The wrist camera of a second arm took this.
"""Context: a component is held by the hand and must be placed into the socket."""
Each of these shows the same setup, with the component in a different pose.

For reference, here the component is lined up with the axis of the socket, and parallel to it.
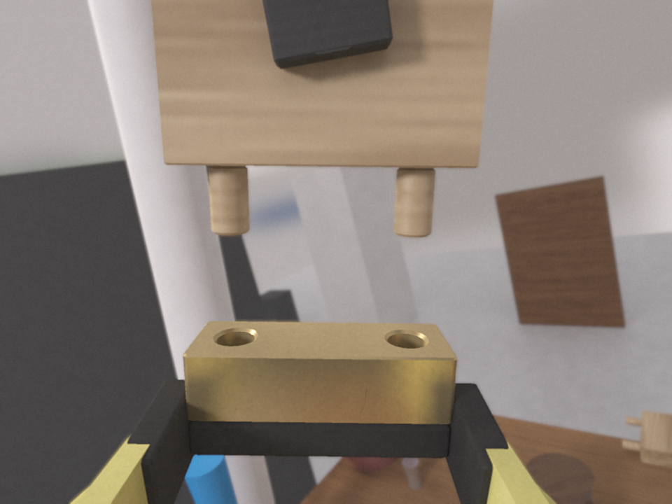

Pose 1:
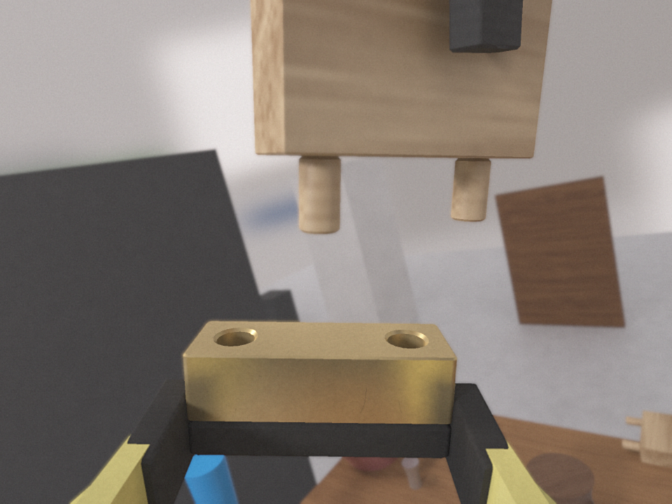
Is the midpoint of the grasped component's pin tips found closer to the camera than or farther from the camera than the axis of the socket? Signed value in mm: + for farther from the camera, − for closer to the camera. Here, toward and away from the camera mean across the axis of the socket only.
1.9

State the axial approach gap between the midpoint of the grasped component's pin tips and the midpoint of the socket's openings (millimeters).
24.7

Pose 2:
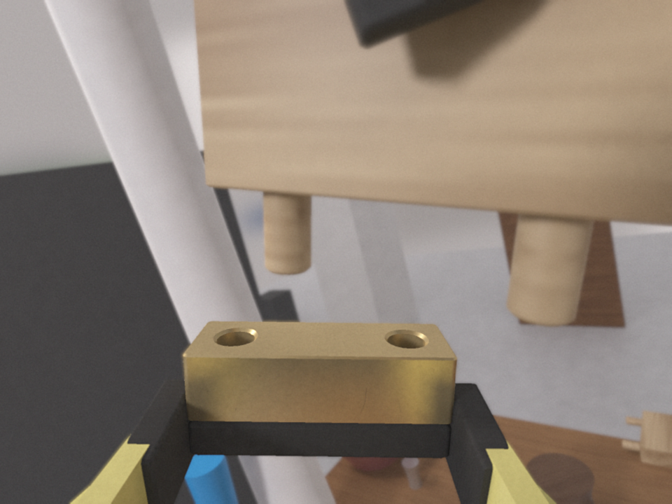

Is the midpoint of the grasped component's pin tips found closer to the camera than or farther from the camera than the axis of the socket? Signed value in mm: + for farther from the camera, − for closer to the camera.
-24.6

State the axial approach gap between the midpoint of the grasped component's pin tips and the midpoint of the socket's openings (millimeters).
19.5

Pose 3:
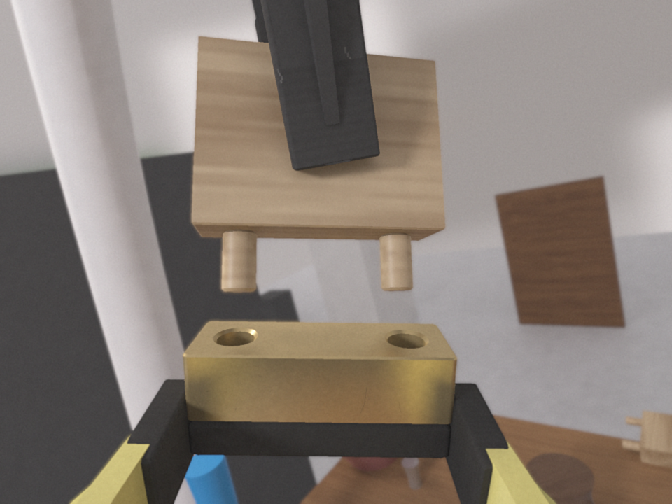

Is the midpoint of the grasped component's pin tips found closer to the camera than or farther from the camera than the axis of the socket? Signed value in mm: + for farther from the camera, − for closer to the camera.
7.7

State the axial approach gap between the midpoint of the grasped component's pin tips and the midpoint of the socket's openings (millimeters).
8.0

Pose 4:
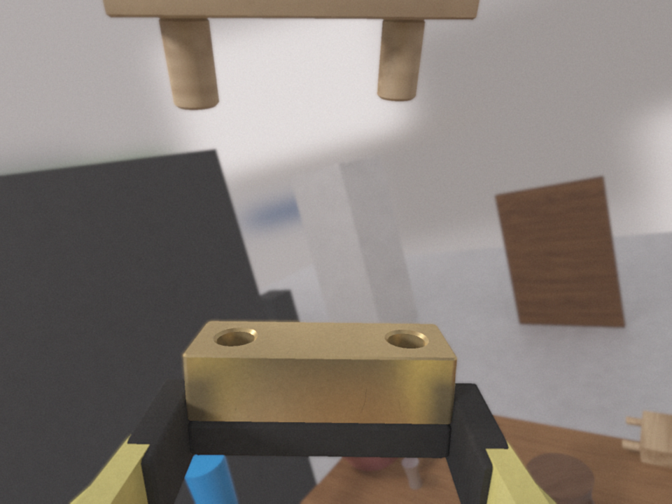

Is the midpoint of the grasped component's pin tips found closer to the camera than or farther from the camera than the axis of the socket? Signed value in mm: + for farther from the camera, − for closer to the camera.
-2.7

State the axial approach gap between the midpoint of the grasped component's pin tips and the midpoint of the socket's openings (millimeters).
47.9

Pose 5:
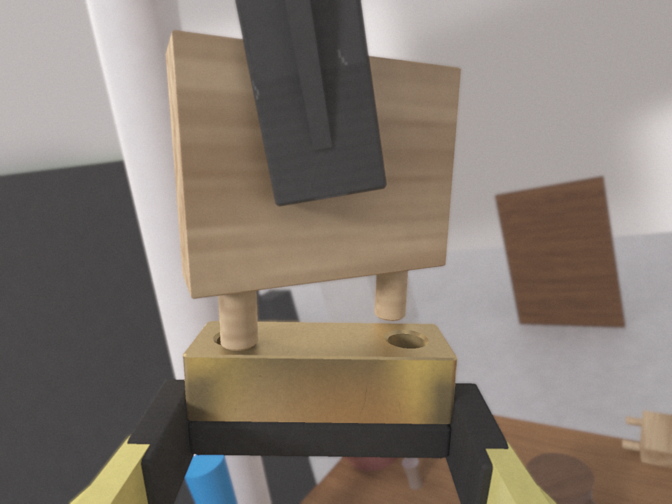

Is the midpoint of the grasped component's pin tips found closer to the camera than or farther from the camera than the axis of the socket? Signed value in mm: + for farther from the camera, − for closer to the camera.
4.2

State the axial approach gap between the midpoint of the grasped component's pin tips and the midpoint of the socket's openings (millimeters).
0.2

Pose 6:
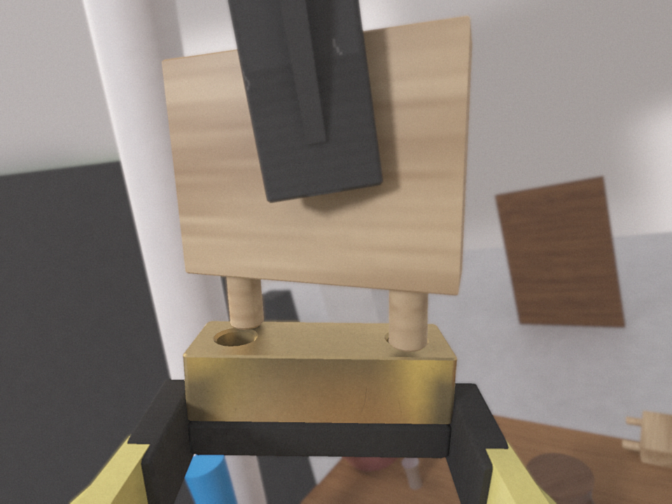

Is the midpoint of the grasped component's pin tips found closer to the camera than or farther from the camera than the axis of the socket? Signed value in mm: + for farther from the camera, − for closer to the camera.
0.0

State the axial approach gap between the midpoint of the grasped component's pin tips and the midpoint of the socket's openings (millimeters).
1.0

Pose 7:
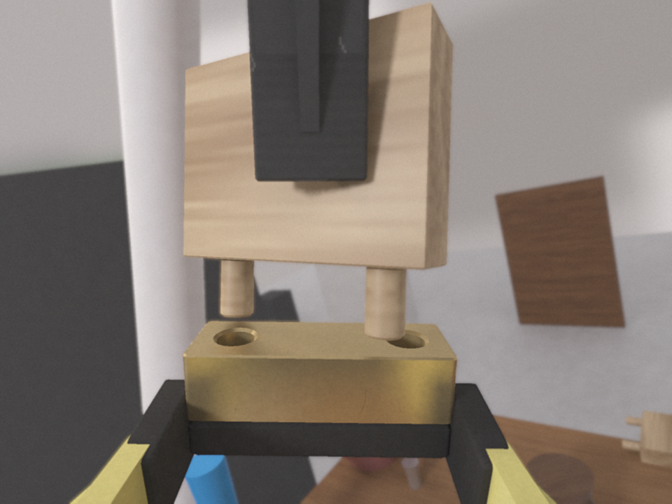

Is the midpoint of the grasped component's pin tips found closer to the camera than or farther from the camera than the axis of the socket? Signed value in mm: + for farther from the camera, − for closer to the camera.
-0.7

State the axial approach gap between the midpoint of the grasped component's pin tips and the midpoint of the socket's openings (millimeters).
3.4
